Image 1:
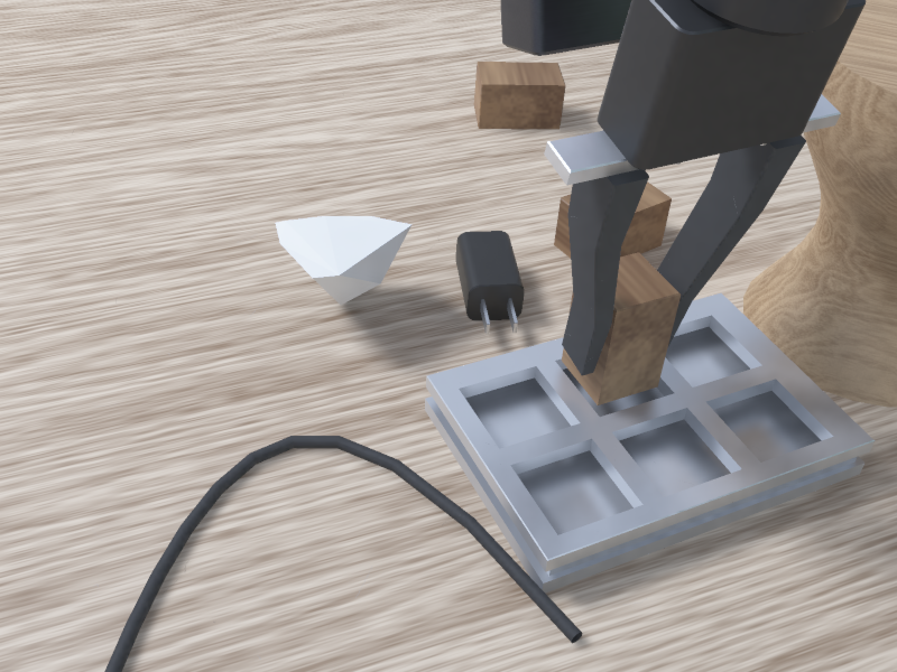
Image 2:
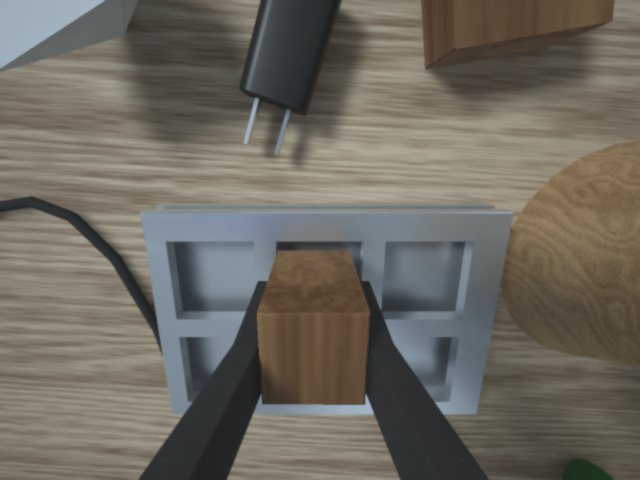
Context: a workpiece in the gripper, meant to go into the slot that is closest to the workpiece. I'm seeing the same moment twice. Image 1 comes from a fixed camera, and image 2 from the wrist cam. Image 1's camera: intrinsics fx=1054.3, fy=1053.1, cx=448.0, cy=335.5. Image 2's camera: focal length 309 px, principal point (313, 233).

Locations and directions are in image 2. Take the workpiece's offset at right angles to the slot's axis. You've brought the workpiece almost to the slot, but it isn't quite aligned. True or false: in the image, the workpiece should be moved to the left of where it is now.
False
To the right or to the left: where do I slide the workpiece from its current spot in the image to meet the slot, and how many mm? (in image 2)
To the right, 2.5 mm
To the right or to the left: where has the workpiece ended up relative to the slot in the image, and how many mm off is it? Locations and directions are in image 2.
To the left, 2.5 mm
